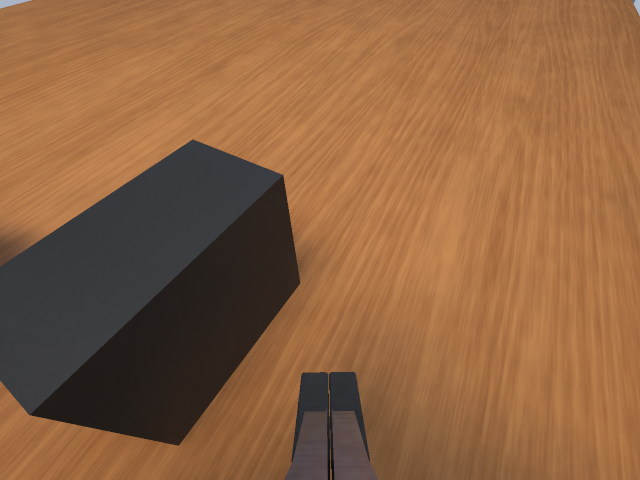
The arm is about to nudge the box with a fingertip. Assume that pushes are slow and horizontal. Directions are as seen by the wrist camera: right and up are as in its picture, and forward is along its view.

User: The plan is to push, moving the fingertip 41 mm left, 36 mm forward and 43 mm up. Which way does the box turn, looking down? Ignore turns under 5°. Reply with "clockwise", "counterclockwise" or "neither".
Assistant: counterclockwise
